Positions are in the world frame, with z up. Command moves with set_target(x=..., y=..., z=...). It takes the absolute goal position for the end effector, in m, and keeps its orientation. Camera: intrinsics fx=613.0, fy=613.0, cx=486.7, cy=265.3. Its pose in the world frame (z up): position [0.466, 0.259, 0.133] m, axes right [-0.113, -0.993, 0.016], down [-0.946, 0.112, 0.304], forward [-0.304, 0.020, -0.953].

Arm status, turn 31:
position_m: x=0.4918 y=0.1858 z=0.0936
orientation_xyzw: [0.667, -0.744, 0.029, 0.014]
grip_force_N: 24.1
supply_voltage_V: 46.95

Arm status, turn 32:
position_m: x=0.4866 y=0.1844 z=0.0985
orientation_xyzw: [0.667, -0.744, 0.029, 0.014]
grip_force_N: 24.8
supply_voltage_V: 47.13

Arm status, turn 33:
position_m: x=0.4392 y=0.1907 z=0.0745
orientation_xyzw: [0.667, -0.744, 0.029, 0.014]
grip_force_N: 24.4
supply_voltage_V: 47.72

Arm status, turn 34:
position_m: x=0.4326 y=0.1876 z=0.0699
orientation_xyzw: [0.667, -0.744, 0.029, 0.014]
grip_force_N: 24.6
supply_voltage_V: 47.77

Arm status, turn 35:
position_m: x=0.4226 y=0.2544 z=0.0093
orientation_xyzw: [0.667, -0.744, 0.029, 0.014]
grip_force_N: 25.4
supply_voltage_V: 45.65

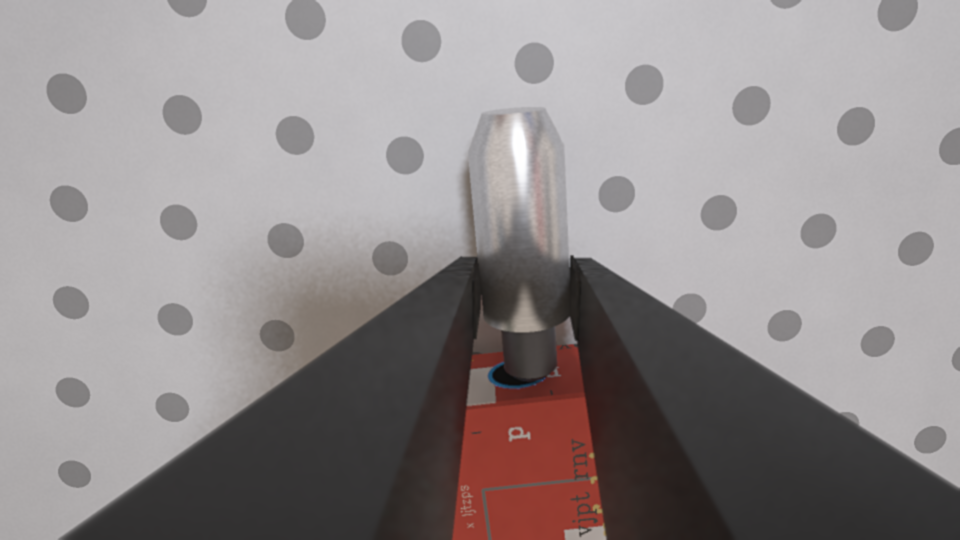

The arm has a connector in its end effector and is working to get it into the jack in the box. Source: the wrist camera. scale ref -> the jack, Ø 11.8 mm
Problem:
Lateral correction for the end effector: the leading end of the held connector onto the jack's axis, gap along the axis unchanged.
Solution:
set_target(x=0.4226, y=0.2572, z=0.0059)
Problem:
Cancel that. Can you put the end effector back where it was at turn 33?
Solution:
set_target(x=0.4392, y=0.1907, z=0.0745)
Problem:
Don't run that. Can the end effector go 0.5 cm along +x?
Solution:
set_target(x=0.4276, y=0.2544, z=0.0093)
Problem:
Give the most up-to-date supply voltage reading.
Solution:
45.65 V
